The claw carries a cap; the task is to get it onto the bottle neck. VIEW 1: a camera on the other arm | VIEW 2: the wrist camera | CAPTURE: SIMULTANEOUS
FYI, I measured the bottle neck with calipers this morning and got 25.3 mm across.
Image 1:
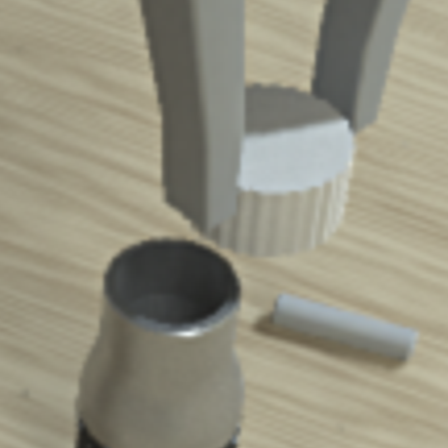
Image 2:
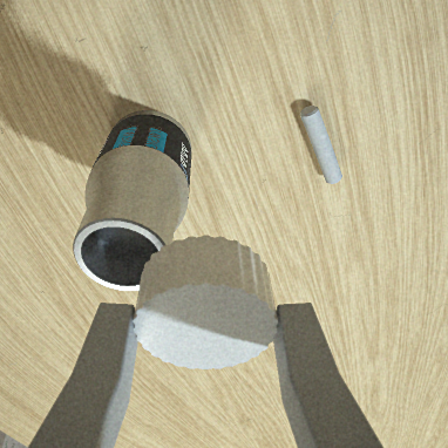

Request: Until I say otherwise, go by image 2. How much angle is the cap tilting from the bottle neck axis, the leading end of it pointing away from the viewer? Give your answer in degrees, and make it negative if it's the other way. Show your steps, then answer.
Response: If it were straight, the cap would be seen about 47° from end-on
It's seen about 46° from end-on
Its back end leans 47 - 46 = 1° toward the viewer, so its leading end points away from the viewer
Final answer: 1
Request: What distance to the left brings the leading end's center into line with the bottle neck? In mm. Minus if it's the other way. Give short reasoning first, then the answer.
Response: Leading end at (205,284), bottle neck at (120,258)
Gap along the axis ≈ 7.4 mm
Pushed straight on, it lands at (205,263)
Its miss has a component of 85.3 px to the right
Scale that way ≈ 4.02 px/mm
Offset = 85.3 / 4.02 = 21.2 mm
Final answer: 21.2
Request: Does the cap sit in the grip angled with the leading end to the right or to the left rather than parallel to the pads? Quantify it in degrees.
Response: 0 degrees
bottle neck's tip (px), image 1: (172,283)
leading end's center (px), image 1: (261,201)
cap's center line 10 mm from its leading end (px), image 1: (266,156)
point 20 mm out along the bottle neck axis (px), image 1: (181,196)
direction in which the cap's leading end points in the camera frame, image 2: [0.00, -0.48, 0.88]
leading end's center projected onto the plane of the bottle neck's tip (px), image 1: (256,233)
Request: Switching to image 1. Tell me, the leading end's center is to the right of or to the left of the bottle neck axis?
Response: right
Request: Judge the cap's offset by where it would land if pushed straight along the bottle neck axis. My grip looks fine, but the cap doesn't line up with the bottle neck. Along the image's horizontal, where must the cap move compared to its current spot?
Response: To the left of it.
